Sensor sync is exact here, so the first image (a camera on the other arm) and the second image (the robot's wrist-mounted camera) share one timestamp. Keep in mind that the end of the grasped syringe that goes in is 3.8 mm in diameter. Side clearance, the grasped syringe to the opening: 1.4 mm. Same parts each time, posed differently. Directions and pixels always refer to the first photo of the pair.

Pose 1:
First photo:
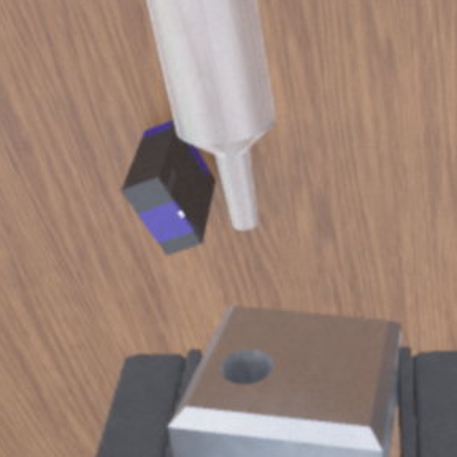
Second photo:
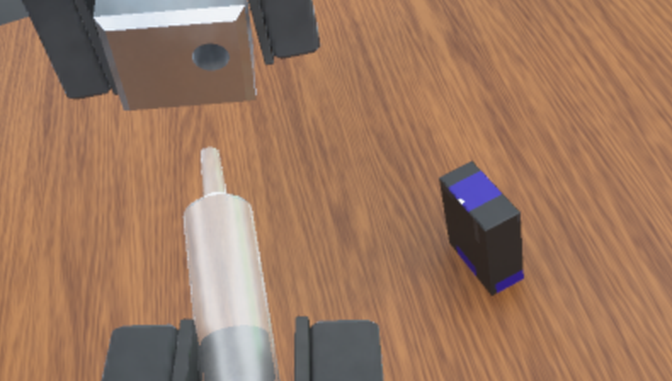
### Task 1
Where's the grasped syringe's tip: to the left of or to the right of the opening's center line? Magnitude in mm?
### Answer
Right, 1 mm
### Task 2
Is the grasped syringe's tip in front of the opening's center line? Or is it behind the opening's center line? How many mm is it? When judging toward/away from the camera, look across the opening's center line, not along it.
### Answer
Behind, 2 mm
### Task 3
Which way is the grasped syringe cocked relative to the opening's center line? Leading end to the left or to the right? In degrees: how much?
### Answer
Right, 6°
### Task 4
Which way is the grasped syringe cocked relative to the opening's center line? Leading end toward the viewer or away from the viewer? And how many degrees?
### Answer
Toward, 2°
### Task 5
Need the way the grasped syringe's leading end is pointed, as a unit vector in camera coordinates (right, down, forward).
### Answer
[0.09, 0.87, 0.49]
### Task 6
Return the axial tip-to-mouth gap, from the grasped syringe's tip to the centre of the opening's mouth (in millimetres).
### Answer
20 mm

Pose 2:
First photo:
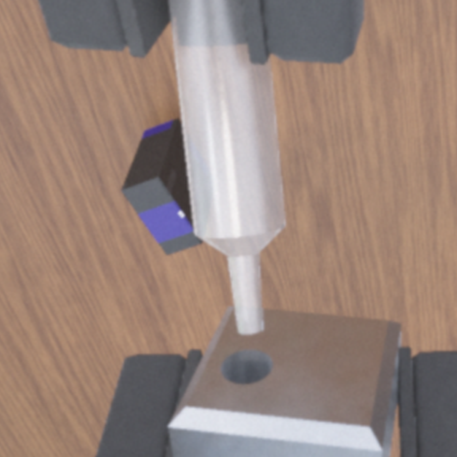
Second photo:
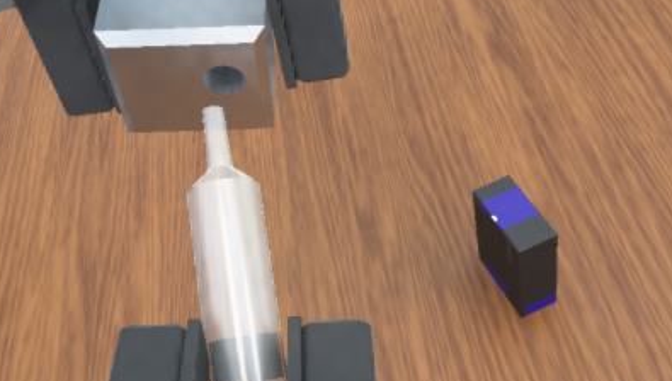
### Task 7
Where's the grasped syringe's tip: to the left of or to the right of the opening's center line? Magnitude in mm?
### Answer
Right, 1 mm
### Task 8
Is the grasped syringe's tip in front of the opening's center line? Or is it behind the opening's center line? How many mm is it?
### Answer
In front, 2 mm
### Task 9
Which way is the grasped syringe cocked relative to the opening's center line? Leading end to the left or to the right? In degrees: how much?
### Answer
Right, 1°
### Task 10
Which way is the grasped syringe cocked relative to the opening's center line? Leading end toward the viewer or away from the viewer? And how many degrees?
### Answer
Toward, 22°
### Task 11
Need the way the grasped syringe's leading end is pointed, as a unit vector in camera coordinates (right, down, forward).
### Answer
[0.07, 0.99, 0.16]
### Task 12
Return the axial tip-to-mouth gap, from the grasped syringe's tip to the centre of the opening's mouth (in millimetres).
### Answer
7 mm
